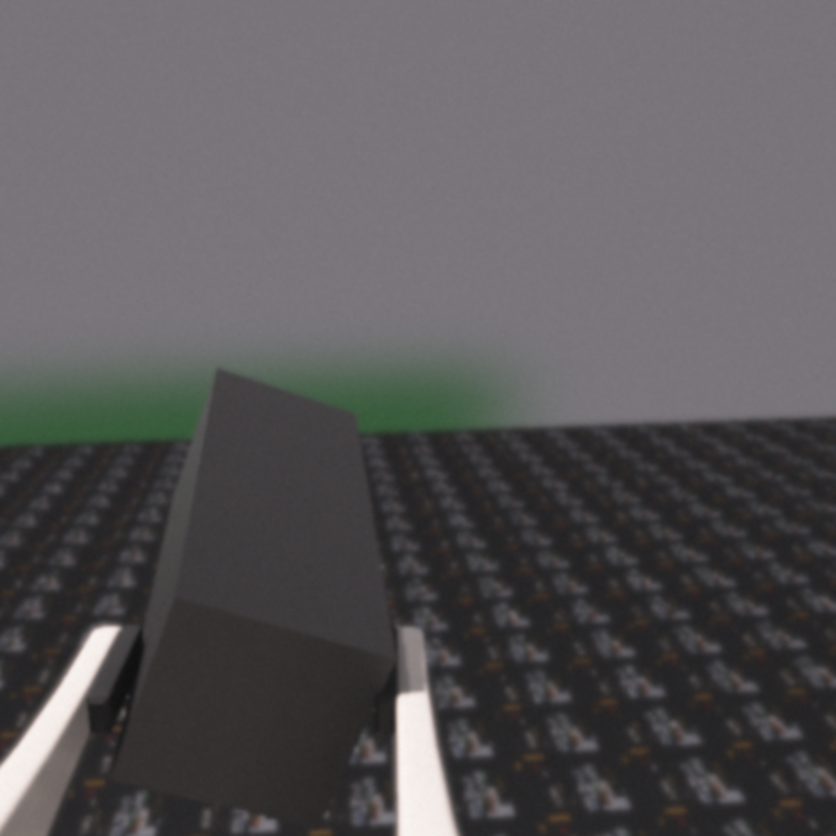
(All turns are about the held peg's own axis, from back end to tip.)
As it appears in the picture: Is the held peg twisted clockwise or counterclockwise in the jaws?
Clockwise
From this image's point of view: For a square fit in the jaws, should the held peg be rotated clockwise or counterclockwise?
Counterclockwise
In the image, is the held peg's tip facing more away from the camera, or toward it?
Away
